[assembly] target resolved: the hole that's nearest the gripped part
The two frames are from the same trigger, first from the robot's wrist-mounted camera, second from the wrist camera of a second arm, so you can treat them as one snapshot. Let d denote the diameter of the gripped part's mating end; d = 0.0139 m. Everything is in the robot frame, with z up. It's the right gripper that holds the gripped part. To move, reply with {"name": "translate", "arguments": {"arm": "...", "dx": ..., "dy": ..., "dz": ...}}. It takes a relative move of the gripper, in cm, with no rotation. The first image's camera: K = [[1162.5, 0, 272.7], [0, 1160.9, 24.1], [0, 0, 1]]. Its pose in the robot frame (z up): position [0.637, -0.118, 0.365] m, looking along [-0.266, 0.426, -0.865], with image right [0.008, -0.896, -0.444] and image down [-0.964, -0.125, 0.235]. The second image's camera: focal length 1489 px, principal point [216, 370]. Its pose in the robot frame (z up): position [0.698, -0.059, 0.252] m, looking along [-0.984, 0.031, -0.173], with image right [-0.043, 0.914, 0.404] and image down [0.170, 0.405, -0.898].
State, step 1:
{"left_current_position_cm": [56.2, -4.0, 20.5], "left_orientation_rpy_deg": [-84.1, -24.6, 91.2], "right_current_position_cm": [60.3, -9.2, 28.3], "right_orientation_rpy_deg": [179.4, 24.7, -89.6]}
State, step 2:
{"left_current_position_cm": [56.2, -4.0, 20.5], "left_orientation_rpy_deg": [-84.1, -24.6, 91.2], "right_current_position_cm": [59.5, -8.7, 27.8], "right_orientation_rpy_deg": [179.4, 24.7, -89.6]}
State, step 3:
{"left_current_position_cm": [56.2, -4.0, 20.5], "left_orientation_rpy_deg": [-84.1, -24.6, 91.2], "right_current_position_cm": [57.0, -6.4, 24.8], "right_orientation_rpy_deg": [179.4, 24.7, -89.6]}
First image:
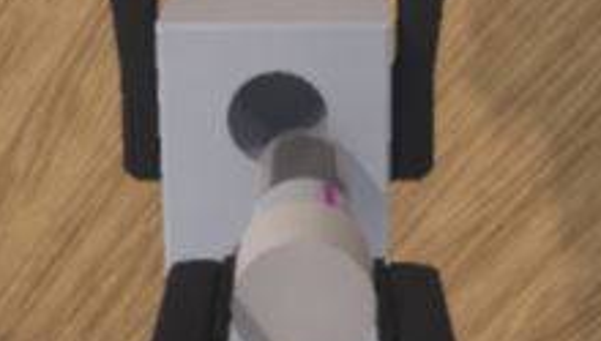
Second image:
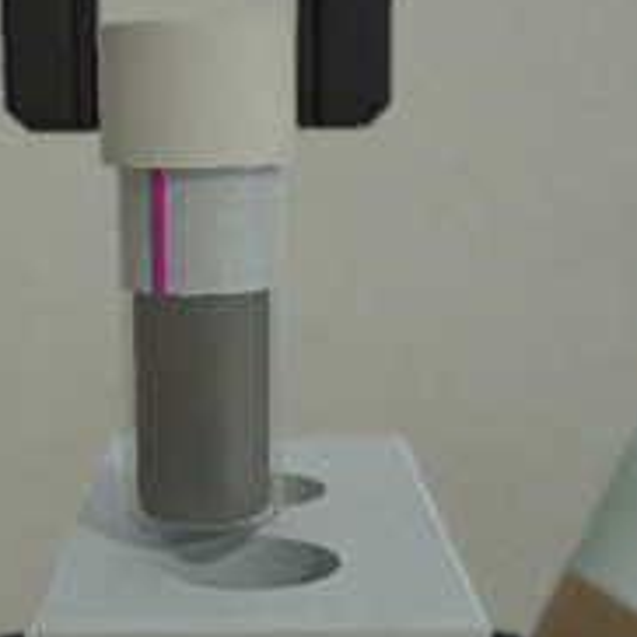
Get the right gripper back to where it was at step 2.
{"name": "translate", "arguments": {"arm": "right", "dx": 2.5, "dy": -2.3, "dz": 3.0}}
